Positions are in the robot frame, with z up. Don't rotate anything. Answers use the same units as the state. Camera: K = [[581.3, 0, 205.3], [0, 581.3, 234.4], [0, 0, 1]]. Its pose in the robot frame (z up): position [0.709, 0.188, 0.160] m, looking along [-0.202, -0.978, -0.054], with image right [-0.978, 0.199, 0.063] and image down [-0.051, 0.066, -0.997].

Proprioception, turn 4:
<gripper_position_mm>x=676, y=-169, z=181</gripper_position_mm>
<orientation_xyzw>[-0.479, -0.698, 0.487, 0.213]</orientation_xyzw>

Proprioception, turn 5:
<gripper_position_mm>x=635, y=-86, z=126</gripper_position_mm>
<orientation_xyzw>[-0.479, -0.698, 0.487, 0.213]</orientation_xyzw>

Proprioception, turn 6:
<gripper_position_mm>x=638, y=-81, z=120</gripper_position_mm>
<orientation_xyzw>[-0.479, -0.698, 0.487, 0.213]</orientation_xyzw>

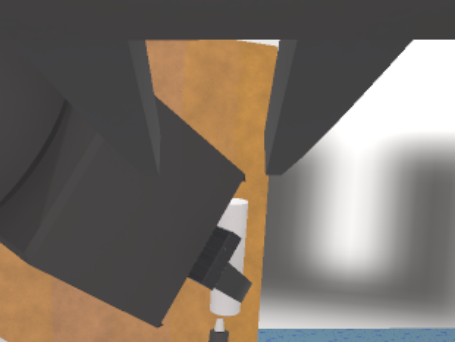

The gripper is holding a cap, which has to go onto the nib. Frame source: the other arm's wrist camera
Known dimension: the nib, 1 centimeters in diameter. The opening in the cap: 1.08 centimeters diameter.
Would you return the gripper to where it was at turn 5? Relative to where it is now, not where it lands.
x=-3, y=-5, z=6
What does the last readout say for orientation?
[-0.479, -0.698, 0.487, 0.213]
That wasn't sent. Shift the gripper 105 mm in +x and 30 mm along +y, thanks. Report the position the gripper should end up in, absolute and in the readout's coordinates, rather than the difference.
x=743, y=-51, z=120
